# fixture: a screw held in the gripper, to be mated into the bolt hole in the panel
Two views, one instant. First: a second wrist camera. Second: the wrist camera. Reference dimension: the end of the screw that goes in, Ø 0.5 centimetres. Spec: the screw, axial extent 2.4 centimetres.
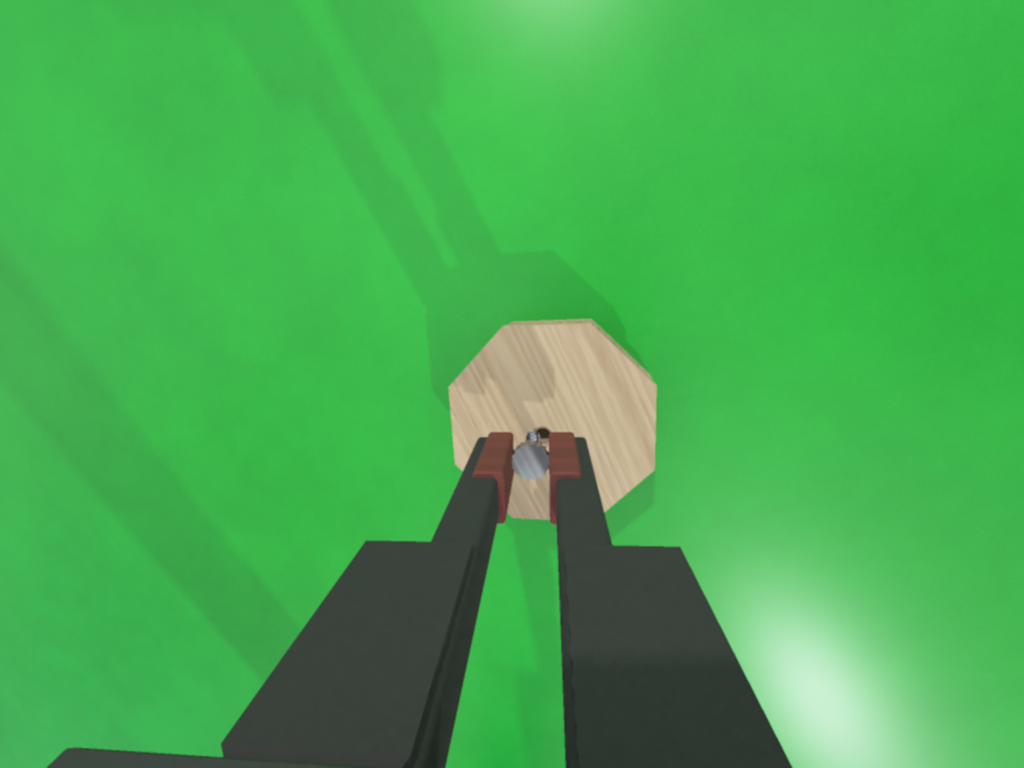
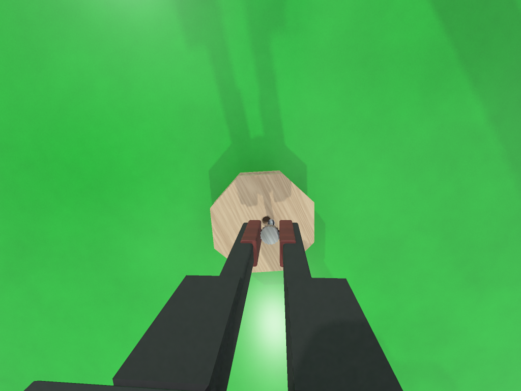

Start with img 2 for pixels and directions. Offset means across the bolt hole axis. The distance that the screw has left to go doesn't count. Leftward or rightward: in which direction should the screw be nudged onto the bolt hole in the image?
Leftward

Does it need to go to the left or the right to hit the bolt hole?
left

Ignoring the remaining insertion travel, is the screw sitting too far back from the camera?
Yes.

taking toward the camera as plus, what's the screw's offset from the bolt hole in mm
-1.2 mm

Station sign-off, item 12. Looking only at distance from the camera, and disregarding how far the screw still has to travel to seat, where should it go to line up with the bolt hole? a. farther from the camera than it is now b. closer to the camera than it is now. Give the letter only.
b

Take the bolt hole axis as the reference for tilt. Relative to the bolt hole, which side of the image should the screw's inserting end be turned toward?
Left

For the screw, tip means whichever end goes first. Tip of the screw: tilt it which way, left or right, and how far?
6° to the left

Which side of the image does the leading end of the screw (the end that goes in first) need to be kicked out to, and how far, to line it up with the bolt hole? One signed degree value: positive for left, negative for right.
6°
